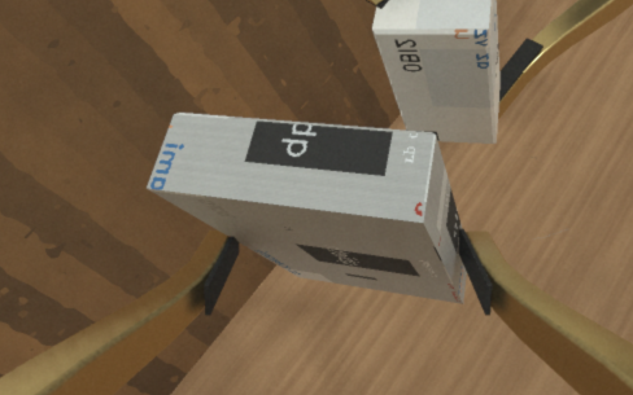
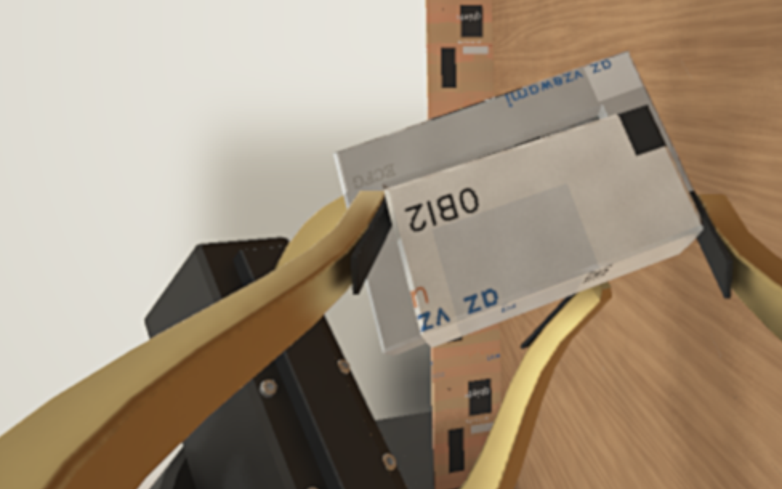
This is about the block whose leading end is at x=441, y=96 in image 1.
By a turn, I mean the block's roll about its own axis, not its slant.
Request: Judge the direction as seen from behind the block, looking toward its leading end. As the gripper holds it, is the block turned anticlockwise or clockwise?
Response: anticlockwise
